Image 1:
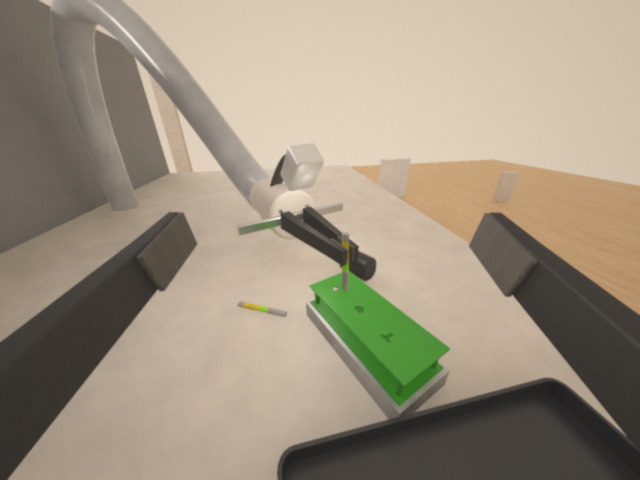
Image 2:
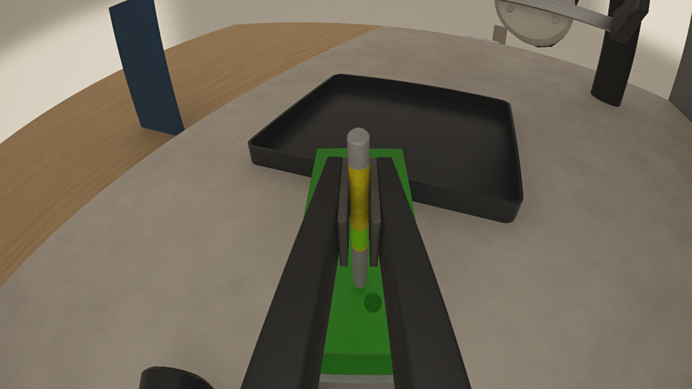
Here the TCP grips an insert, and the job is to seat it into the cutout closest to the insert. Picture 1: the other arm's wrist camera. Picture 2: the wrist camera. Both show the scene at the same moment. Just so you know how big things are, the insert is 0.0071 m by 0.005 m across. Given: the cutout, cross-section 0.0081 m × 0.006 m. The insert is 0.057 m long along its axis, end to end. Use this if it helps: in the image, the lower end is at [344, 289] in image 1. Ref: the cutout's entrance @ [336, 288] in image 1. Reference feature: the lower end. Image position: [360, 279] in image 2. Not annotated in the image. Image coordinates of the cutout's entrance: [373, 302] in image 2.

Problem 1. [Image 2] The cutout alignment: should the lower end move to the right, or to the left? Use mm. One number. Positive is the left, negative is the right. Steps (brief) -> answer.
Lower end at [360, 279], cutout at [373, 302]
Gap along the axis ≈ 2.3 mm
Pushed straight in, it lands at [360, 283]
Its miss has a component of 14.0 px to the left
Scale that way ≈ 2.92 px/mm
Offset = 14.0 / 2.92 = 4.8 mm
Final answer: -4.8

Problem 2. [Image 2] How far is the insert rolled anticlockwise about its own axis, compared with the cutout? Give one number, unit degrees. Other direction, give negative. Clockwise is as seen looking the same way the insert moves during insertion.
0

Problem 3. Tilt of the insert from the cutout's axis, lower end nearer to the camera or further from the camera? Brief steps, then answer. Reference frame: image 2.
If it were straight, the insert would be seen about 35° from end-on
It's seen about 32° from end-on
Its tail end leans 35 - 32 = 3° nearer to the camera, so its lower end points further from the camera
Final answer: further

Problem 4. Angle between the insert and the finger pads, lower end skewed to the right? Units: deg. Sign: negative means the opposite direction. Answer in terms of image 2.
+1

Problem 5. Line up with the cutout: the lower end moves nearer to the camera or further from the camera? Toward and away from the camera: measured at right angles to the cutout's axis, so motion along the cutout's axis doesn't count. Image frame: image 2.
nearer
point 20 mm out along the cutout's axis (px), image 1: [336, 271]
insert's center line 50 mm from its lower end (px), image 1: [345, 241]
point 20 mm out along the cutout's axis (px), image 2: [376, 266]
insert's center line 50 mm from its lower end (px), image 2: [358, 161]
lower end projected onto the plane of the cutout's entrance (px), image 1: [344, 291]

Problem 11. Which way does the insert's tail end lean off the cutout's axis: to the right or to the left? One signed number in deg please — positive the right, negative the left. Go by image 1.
-1
